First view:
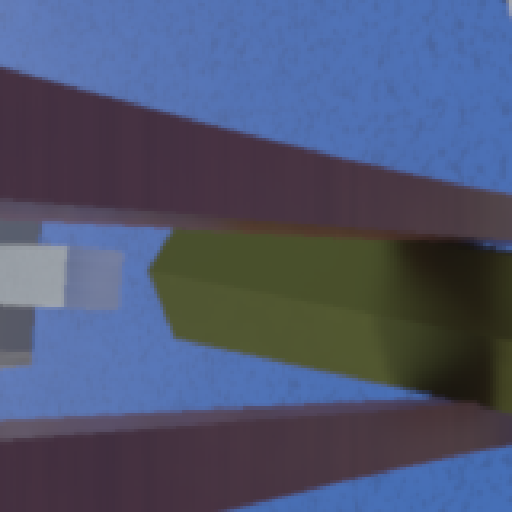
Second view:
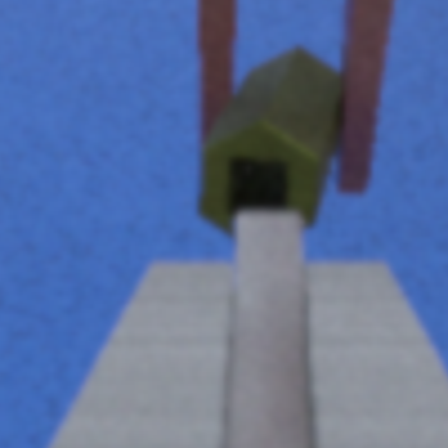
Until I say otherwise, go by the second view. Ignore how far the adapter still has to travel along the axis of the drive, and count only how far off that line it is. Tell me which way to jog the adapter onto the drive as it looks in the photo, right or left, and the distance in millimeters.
Right, 1.2 millimeters

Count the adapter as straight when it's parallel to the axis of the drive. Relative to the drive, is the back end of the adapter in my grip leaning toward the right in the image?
Yes

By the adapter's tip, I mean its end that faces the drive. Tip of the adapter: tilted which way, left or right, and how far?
6° to the left

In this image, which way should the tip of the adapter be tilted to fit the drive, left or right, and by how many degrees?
Right, 6 degrees

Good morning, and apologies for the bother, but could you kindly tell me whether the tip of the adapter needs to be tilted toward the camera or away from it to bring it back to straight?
Away

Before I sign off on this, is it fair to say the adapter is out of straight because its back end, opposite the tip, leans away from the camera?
Yes

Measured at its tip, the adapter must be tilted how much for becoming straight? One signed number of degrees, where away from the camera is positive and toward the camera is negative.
+2°
